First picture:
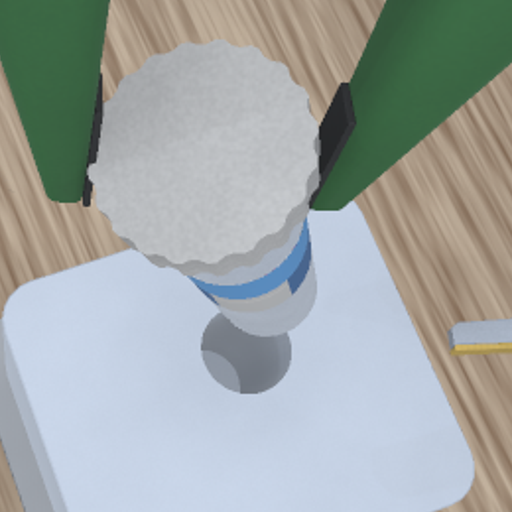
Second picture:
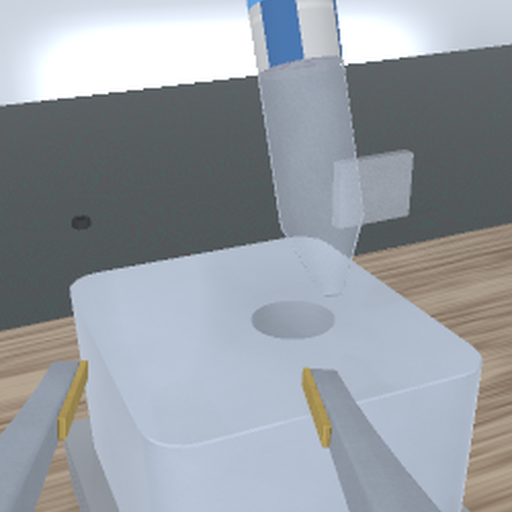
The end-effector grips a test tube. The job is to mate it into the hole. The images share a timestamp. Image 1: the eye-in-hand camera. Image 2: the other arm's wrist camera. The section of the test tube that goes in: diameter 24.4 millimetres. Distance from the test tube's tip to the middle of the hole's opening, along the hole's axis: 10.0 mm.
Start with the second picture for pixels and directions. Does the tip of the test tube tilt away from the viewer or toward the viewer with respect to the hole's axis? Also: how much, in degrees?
toward, 20°
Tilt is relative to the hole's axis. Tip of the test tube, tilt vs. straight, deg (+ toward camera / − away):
20°
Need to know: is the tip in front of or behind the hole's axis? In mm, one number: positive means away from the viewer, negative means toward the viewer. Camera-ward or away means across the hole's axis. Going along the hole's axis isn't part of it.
-3.8
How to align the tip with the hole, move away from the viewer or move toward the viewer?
away
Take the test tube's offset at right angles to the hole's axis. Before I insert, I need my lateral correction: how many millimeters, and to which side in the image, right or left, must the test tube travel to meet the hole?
11.8 mm, left
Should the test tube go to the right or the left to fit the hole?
It should go to the left.
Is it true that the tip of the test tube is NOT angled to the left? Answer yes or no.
yes
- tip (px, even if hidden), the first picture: [273, 301]
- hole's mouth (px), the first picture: [246, 349]
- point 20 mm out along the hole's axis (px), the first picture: [266, 332]
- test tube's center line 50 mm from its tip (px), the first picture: [256, 267]
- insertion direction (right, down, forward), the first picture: [-0.04, 0.23, 0.97]
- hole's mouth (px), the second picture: [292, 318]
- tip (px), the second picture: [332, 295]
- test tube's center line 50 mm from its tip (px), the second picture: [308, 123]
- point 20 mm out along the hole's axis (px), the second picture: [293, 258]
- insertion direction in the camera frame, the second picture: [0.04, 0.87, 0.49]
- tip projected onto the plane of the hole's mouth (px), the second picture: [331, 325]
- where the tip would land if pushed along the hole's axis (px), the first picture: [263, 311]
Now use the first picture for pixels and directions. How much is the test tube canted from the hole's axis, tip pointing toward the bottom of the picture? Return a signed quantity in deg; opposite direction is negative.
-6
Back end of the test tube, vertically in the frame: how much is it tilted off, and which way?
6°, down
